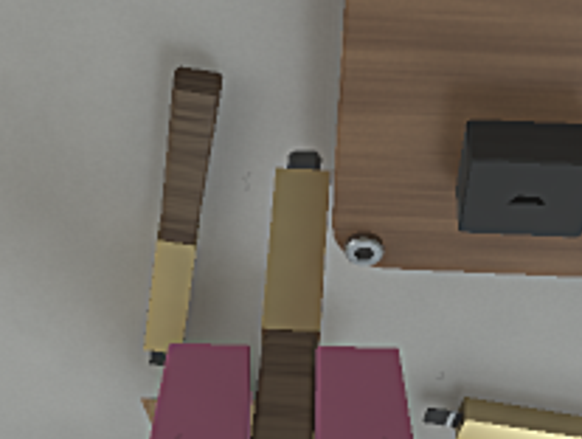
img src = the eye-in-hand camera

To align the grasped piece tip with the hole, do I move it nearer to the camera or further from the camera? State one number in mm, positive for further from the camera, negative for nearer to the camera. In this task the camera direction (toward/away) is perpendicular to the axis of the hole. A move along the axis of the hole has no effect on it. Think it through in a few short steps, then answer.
Tip at (305, 153), hole at (527, 200)
Gap along the axis ≈ 5.9 mm
Pushed straight in, it lands at (306, 126)
Its miss has a component of 85.8 px nearer to the camera
Scale that way ≈ 5.32 px/mm
Offset = 85.8 / 5.32 = 16.1 mm
=> 16.1
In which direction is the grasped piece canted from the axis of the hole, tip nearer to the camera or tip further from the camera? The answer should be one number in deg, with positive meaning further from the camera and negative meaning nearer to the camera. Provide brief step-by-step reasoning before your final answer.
If it were straight, the grasped piece would be seen about 40° from end-on
It's seen about 39° from end-on
Its tail end leans 40 - 39 = 1° nearer to the camera, so its tip points further from the camera
=> 1
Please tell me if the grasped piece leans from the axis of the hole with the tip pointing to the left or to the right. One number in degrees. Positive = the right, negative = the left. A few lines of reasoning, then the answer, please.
Tip at (305, 153)
30 mm back along its center line: (292, 308)
If it were straight, that would be at (296, 311)
The difference has a component of 3.0 px to the left
At about 8.09 px/mm, that's 3.0 / 8.09 = 0.4 mm
Its tail end leans asin(0.4 / 30) = 1° that way, so its tip points to the right
=> 1
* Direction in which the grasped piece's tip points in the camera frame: [0.06, -0.75, 0.66]
